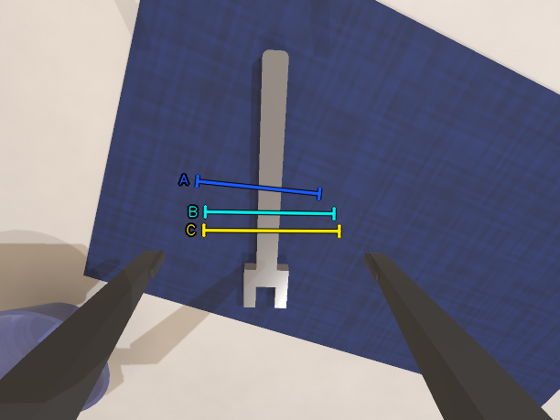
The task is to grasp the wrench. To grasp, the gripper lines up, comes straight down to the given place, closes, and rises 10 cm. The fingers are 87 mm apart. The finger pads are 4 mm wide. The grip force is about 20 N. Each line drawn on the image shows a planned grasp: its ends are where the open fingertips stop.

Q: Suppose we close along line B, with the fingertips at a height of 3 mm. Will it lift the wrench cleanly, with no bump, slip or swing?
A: Yes.
